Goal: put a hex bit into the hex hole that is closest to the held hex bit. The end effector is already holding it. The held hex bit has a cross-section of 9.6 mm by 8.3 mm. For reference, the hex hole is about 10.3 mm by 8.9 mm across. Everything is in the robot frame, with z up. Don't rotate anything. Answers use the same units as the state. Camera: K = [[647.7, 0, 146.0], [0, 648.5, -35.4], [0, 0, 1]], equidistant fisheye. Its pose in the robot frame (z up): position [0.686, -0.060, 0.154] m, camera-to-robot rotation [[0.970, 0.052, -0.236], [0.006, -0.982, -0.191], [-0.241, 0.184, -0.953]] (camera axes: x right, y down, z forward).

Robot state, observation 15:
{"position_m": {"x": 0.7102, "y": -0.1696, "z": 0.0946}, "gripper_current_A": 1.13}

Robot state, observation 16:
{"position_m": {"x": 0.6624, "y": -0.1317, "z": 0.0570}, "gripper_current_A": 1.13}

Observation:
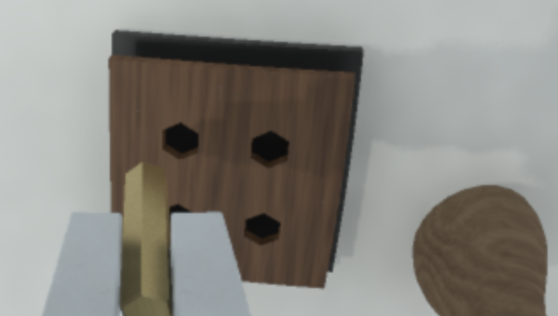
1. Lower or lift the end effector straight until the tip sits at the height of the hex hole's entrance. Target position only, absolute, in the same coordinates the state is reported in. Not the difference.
{"x": 0.6624, "y": -0.1317, "z": 0.0382}
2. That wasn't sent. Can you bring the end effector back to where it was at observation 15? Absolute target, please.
{"x": 0.7102, "y": -0.1696, "z": 0.0946}
